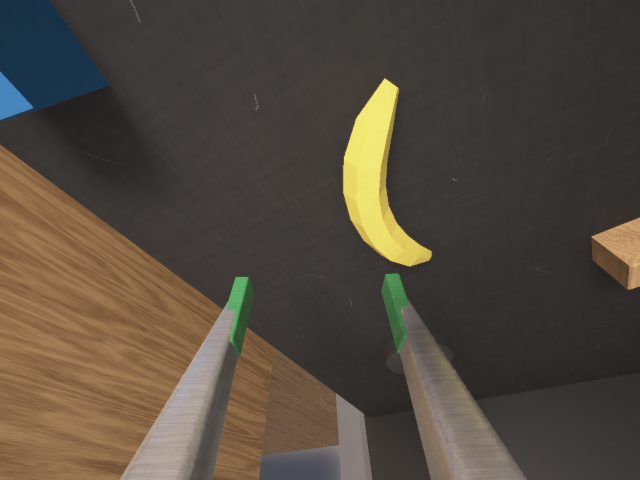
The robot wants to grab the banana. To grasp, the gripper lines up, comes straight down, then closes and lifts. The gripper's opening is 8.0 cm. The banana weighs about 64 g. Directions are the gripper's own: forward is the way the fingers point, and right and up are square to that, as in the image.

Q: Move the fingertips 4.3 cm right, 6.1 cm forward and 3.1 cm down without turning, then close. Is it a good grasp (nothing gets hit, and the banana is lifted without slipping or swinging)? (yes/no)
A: no

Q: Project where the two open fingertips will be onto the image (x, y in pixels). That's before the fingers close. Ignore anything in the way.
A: (320, 252) and (411, 250)

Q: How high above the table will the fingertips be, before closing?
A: 0.7 cm
